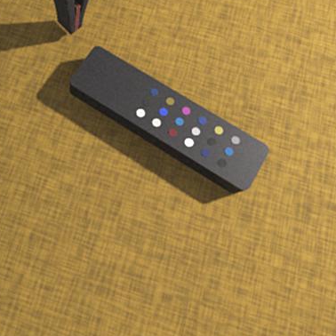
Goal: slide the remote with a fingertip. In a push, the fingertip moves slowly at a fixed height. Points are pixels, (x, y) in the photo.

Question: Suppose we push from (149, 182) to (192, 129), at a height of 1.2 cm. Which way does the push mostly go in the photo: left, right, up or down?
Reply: up

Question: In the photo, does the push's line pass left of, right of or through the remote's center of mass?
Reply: Right of it

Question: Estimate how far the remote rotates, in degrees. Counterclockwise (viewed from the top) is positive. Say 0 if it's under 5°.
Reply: 22
